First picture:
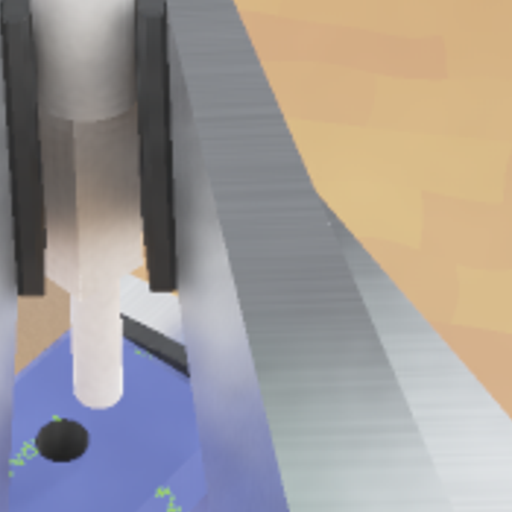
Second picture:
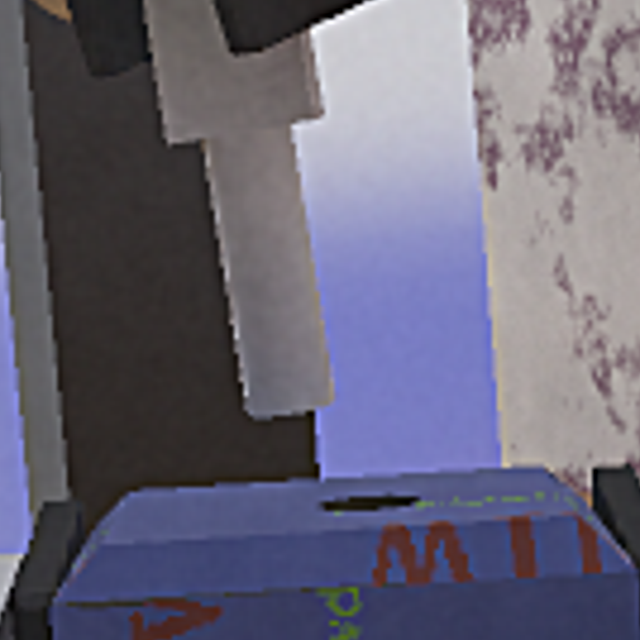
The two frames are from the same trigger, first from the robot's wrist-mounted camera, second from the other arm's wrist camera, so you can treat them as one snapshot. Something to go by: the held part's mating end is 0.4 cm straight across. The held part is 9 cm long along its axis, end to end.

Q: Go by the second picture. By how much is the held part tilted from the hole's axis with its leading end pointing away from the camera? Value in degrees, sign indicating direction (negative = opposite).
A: 2
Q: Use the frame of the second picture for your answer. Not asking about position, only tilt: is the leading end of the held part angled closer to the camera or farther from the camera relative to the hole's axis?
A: farther
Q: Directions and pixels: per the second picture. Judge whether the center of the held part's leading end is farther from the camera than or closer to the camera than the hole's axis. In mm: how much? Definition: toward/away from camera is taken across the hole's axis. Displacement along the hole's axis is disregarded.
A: 1.7 mm farther
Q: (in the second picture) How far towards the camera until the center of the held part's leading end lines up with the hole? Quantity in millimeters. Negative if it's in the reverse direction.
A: 1.7
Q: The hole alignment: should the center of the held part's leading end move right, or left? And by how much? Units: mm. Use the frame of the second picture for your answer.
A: 3.1 mm right
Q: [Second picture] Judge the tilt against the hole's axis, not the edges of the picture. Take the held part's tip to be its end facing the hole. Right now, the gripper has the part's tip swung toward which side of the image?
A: Right
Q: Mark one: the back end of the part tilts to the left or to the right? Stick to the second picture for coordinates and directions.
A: left
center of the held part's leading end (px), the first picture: [98, 391]
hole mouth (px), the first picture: [62, 440]
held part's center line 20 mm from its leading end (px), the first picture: [90, 192]
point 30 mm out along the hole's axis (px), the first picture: [30, 162]
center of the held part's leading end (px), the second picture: [292, 408]
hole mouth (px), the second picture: [368, 503]
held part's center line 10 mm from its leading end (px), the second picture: [256, 187]
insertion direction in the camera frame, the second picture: [0.07, 0.99, 0.12]
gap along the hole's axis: 4.3 mm
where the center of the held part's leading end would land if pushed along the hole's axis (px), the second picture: [298, 502]
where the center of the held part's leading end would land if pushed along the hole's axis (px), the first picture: [102, 427]
